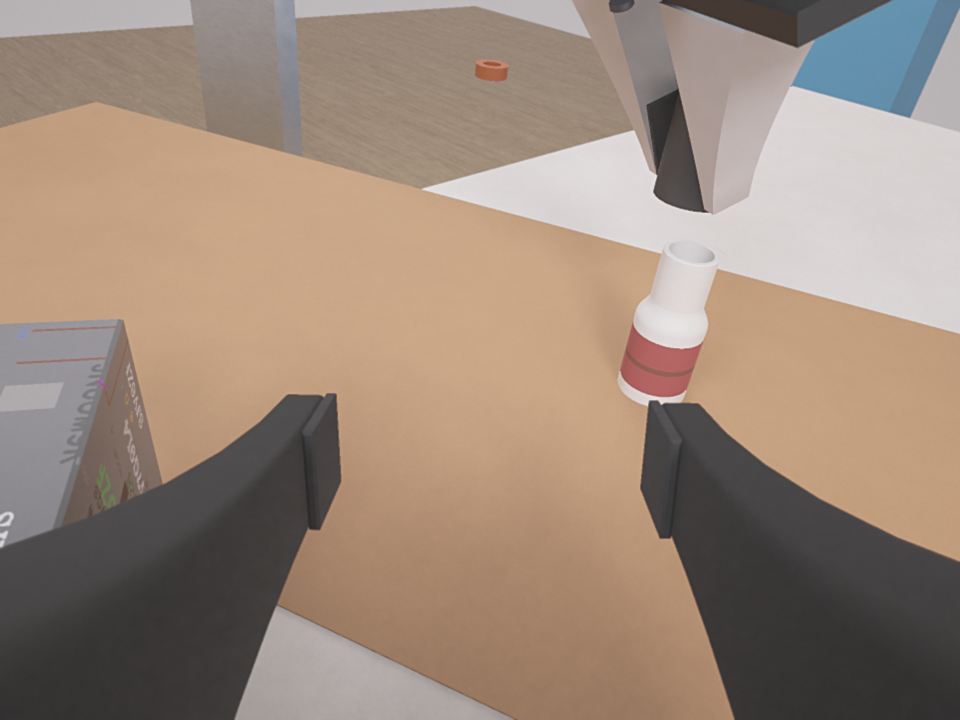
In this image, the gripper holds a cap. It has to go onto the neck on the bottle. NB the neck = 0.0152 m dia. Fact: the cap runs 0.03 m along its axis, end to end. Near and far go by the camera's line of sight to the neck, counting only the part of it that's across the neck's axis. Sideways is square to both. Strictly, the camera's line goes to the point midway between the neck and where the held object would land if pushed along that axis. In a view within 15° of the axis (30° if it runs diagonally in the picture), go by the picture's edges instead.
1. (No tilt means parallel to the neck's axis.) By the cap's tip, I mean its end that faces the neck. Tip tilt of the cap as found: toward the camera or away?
As found, the tip is tilted 2° toward the camera.
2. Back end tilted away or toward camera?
away
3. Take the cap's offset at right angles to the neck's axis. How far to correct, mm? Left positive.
-4.8 mm
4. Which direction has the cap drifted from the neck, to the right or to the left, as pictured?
It has drifted to the left.
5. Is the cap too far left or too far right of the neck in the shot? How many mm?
Left, 4.8 mm
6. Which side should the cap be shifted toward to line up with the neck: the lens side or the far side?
the lens side
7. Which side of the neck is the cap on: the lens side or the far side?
the far side
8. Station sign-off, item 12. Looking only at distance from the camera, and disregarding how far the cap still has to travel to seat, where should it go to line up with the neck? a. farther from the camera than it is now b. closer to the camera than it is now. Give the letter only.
b
